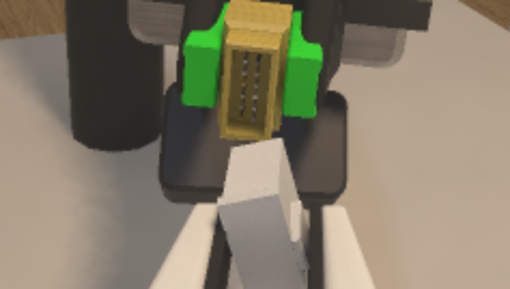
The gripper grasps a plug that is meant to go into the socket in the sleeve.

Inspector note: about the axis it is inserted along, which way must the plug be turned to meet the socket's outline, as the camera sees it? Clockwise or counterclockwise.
clockwise

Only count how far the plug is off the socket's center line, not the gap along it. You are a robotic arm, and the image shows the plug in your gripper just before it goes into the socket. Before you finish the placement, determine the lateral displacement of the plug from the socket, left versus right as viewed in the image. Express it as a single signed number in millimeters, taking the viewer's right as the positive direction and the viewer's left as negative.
+7 mm

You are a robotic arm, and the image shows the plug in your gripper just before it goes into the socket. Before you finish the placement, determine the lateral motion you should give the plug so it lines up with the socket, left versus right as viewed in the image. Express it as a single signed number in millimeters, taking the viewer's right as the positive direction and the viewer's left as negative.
-7 mm

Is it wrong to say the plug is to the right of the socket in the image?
No

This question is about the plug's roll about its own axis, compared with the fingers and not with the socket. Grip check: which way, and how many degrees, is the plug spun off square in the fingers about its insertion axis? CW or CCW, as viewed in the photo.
CCW 14°

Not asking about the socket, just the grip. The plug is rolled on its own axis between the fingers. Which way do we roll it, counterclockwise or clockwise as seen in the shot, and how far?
Clockwise, 14°

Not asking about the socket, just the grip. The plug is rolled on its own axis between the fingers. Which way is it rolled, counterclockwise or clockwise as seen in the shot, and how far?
Counterclockwise, 14°

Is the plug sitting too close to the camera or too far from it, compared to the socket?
Too close

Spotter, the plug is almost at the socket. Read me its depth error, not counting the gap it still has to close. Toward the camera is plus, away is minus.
+3 mm
